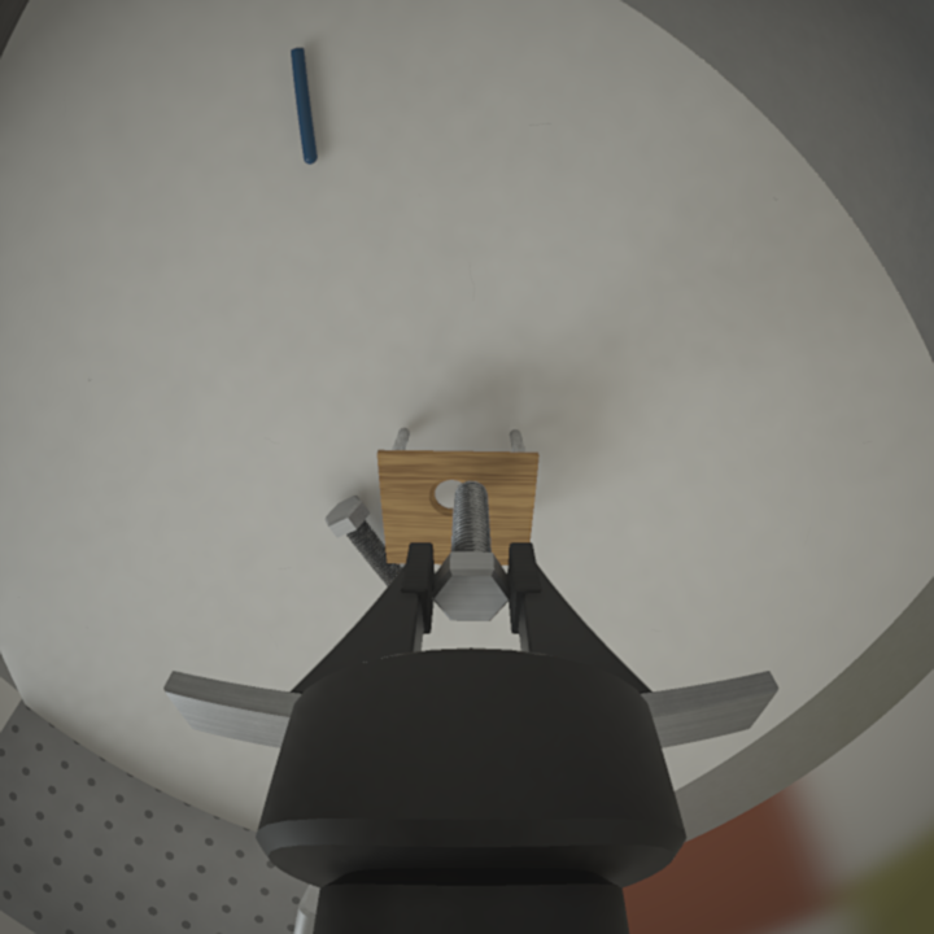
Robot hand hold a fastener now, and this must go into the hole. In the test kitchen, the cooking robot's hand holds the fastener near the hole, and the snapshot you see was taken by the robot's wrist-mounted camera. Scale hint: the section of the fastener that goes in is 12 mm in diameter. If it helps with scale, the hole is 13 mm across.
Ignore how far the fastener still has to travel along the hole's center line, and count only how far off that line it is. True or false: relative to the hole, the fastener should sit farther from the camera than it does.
True

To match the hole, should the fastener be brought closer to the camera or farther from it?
Farther

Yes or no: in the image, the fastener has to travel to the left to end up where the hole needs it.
Yes

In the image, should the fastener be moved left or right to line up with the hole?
Left
